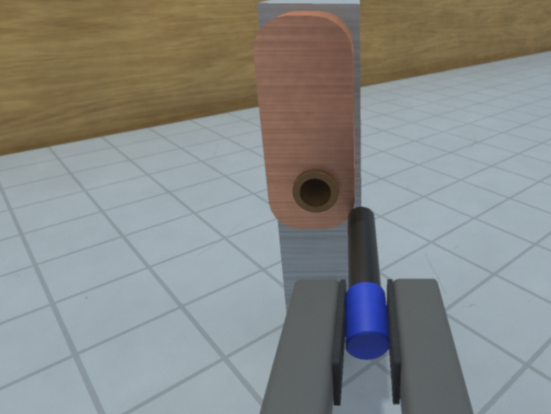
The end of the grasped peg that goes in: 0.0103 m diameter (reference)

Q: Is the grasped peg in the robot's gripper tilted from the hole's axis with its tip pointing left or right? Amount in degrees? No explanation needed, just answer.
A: Left, 3°
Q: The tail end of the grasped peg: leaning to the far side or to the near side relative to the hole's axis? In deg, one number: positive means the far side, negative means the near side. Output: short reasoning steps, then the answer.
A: Tip at [361, 217]
50 mm back along its center line: [366, 326]
If it were straight, that would be at [361, 305]
The difference has a component of 22.6 px to the far side
At about 2.84 px/mm, that's 22.6 / 2.84 = 8.0 mm
Its tail end leans asin(8.0 / 50) = 9° that way, so its tip points to the near side
So: 9
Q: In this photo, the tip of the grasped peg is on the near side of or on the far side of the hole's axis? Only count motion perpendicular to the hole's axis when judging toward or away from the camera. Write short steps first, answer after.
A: Tip at [361, 217], hole at [315, 192]
Gap along the axis ≈ 1.0 mm
Pushed straight in, it lands at [361, 216]
Its miss has a component of 19.2 px to the far side
Scale that way ≈ 2.39 px/mm
Offset = 19.2 / 2.39 = 8.0 mm
So: Far side
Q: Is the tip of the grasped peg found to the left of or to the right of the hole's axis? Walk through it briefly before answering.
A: Tip at [361, 217], hole at [315, 192]
Gap along the axis ≈ 1.0 mm
Pushed straight in, it lands at [361, 216]
Its miss has a component of 47.7 px right
Scale that way ≈ 2.69 px/mm
Offset = 47.7 / 2.69 = 17.7 mm
So: Right
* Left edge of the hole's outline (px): [299, 191]
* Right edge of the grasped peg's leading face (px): [374, 218]
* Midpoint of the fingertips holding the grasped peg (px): [366, 296]
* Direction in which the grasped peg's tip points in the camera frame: [-0.07, -0.55, 0.83]
